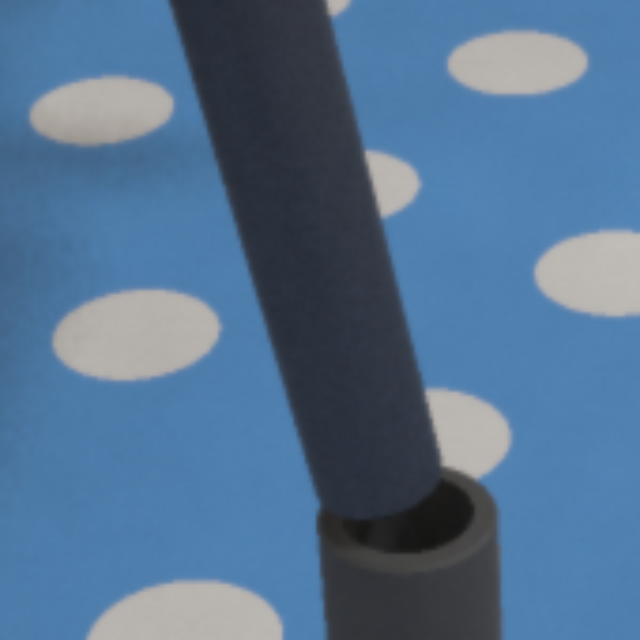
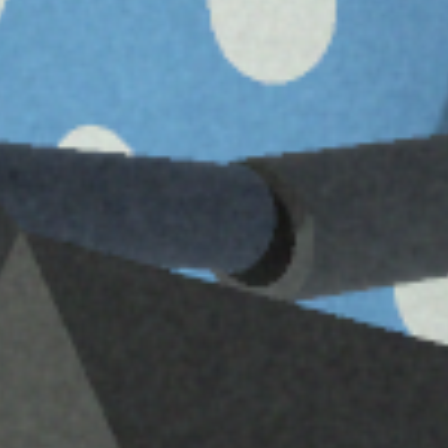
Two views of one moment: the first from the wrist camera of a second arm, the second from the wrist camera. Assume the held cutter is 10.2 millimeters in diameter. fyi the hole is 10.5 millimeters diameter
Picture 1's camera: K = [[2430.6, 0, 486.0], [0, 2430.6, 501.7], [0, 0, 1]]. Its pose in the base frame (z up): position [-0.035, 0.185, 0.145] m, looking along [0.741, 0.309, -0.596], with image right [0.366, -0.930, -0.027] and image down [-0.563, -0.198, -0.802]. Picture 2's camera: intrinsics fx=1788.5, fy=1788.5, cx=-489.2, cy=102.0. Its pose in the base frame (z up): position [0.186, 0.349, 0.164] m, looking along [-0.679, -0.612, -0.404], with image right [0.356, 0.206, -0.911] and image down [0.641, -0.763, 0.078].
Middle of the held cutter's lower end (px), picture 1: [381, 485]
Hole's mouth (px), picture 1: [407, 512]
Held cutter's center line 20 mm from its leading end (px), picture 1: [323, 275]
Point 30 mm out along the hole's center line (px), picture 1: [387, 173]
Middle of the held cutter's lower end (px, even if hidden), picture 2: [240, 218]
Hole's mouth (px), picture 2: [250, 232]
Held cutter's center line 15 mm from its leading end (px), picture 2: [117, 208]
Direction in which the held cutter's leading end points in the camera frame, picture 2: [0.91, 0.09, 0.41]
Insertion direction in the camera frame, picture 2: [0.91, -0.08, 0.40]
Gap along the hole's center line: 2.3 mm
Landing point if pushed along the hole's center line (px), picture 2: [258, 216]
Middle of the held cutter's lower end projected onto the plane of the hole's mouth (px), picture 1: [382, 509]
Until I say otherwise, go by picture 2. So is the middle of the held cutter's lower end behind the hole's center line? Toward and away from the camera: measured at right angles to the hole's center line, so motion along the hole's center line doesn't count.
No
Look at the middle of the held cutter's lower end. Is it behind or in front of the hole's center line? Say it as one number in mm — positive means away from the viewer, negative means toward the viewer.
-1.3
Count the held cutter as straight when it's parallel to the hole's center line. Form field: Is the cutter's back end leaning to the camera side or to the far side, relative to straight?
The back end leans 2° to the camera side.
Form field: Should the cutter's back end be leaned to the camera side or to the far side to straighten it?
The back end should be leaned 2° to the far side.
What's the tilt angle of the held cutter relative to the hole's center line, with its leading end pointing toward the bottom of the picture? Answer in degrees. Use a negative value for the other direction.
9
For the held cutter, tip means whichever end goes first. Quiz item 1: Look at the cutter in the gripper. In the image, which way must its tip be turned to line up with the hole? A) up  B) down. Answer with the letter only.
A
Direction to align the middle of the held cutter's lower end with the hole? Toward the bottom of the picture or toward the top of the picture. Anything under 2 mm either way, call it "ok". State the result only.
ok
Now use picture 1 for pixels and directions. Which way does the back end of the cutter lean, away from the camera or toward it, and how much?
Toward the camera, 2 degrees.
